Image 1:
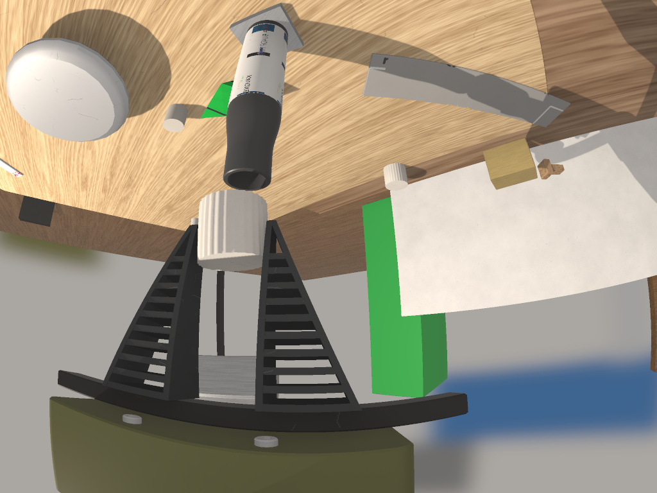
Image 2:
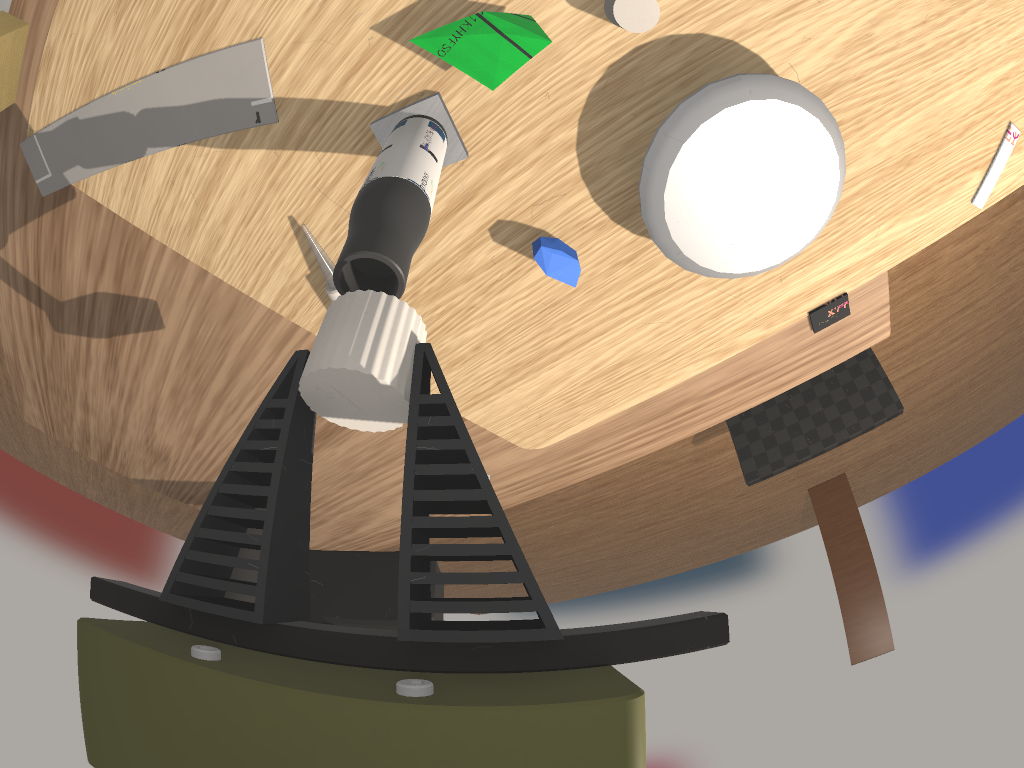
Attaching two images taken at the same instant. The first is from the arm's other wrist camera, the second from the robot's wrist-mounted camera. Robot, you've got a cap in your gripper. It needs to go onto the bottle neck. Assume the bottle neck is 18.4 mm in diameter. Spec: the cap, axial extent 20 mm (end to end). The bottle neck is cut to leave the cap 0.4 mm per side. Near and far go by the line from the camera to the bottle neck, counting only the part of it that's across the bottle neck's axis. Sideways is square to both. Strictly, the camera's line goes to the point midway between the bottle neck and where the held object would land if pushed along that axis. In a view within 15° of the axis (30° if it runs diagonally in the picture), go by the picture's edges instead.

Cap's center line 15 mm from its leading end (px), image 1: [233, 246]
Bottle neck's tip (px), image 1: [246, 180]
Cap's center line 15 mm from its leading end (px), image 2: [360, 381]
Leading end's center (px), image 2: [375, 327]
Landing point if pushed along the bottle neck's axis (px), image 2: [384, 294]
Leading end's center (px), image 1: [233, 206]
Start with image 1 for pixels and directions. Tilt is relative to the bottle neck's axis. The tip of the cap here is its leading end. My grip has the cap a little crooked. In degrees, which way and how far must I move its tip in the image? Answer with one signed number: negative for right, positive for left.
-3°
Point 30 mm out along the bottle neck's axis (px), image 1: [242, 259]
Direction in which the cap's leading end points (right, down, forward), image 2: [0.04, -0.82, 0.57]
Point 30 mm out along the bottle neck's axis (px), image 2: [341, 380]
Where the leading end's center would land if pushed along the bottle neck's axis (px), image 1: [236, 176]
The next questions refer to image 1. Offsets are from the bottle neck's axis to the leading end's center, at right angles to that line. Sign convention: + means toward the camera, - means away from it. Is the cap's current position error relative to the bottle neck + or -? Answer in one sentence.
The error is +.
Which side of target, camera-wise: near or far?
Near.
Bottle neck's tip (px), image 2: [368, 282]
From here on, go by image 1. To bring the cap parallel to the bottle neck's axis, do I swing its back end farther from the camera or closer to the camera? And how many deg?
4° farther
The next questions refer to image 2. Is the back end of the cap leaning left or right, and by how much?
Left, 3°
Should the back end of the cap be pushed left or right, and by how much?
Right, 3°
